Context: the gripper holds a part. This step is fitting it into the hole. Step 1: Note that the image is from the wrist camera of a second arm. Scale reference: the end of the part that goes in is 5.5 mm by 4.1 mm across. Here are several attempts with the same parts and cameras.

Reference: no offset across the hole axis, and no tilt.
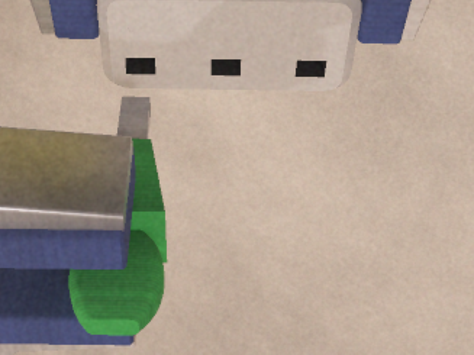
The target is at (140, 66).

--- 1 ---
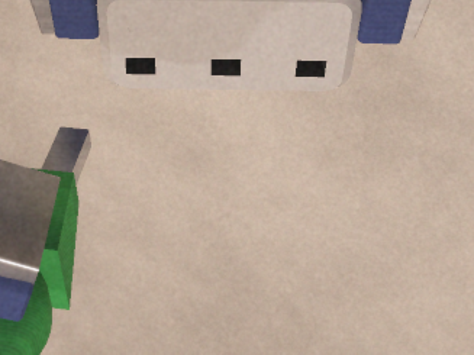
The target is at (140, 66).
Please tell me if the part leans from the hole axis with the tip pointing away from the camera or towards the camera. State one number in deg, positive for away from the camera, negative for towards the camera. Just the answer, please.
3
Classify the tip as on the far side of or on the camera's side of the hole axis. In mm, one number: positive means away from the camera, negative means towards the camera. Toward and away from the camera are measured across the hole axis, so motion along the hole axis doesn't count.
-1.4
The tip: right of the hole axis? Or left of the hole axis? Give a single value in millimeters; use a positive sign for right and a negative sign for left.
-10.3
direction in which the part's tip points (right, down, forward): [0.15, -0.58, 0.80]

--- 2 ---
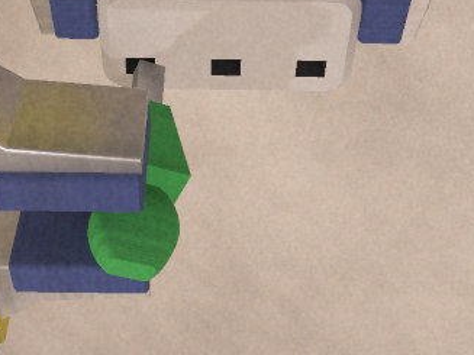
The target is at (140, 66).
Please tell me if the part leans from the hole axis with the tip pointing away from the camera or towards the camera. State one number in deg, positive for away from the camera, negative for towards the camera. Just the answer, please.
0
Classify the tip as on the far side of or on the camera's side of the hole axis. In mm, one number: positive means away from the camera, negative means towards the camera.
0.5
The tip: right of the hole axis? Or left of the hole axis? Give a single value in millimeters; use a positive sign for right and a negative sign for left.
1.9
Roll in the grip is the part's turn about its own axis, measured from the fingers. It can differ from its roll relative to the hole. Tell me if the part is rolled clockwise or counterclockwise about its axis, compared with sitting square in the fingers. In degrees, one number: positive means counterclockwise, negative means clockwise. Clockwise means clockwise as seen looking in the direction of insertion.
-21
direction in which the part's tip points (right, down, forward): [0.00, -0.64, 0.76]

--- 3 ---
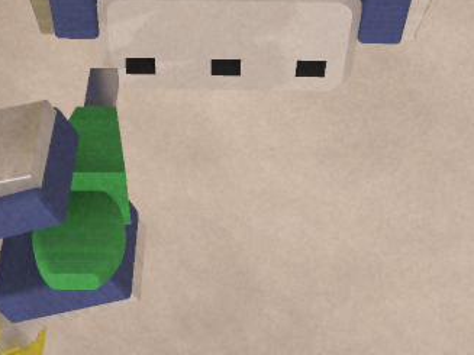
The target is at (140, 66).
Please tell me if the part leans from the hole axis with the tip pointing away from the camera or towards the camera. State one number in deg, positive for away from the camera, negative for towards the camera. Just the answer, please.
0
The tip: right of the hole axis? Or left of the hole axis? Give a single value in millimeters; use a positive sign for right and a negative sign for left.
-6.9
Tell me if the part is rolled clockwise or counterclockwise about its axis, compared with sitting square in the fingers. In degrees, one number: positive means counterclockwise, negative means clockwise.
-22
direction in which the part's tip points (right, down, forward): [0.00, -0.64, 0.76]
